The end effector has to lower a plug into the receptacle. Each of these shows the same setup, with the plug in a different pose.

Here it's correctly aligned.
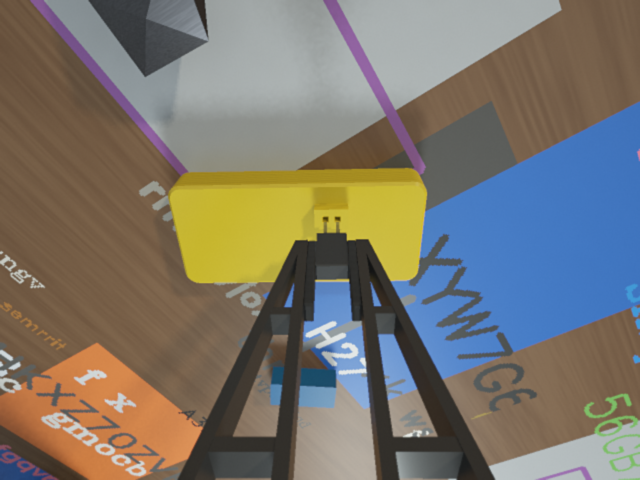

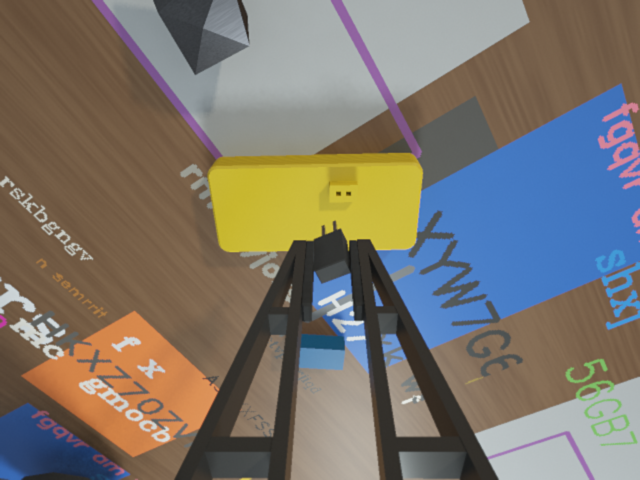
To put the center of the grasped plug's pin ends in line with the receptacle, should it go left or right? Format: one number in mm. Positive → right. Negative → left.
5.0
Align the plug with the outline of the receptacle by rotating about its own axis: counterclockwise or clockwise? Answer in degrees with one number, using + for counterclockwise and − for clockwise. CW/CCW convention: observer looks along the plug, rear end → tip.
-23

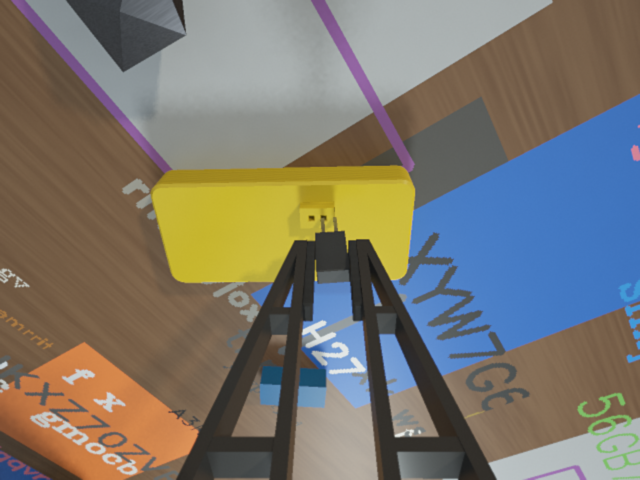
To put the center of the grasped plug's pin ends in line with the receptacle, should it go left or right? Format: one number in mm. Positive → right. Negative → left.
-3.2
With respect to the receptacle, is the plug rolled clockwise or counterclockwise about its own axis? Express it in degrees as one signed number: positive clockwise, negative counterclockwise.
-2

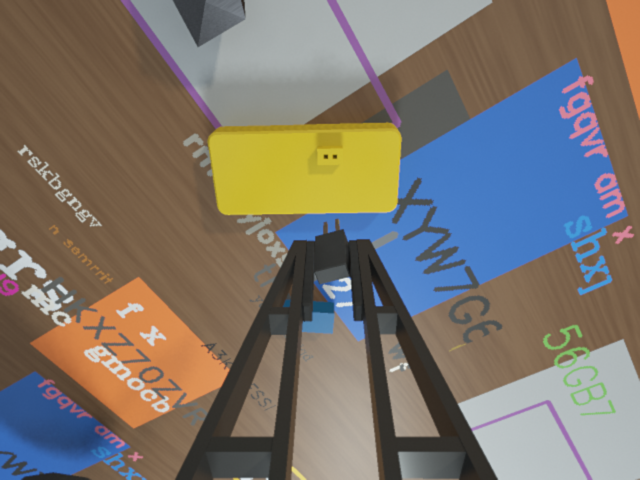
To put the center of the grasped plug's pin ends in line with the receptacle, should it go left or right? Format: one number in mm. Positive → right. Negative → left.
-0.2
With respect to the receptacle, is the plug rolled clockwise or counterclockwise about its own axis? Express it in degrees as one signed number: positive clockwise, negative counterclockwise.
-16

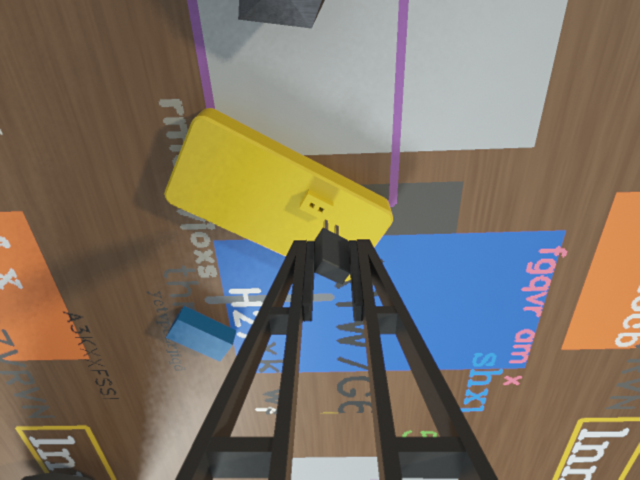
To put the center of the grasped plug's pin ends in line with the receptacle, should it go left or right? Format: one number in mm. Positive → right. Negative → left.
-4.7
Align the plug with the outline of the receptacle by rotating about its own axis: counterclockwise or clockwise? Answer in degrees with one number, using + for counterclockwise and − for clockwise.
1

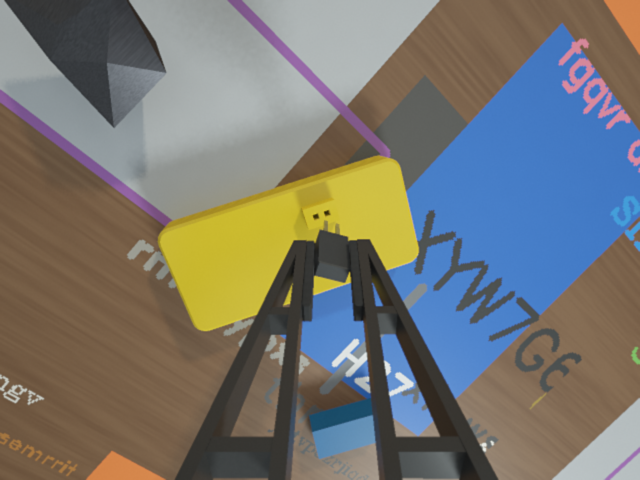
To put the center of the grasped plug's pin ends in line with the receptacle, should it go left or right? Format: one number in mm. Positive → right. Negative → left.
-2.0
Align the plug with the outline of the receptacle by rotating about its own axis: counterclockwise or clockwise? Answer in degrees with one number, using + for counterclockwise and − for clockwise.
31

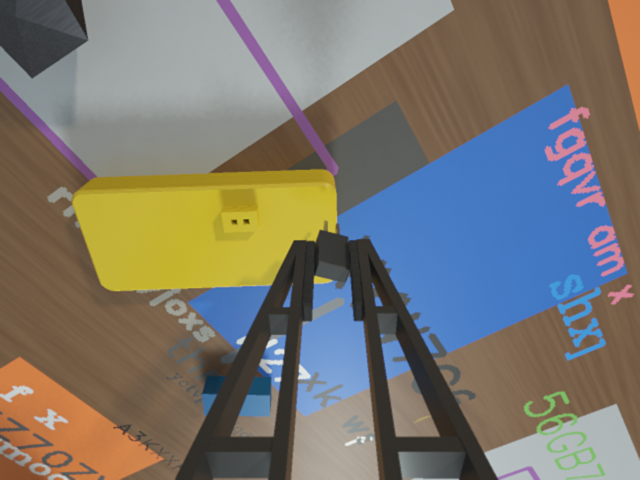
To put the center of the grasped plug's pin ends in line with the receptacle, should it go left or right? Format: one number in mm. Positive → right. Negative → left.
-26.1
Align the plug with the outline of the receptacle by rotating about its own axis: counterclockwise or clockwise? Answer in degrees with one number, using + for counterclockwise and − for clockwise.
17

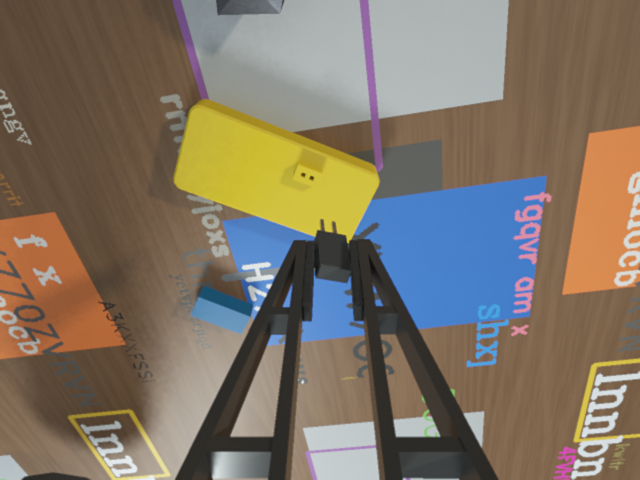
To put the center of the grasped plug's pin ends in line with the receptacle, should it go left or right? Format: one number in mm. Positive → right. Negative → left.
-7.2
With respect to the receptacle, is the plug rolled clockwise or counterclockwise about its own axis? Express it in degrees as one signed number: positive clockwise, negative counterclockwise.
-8
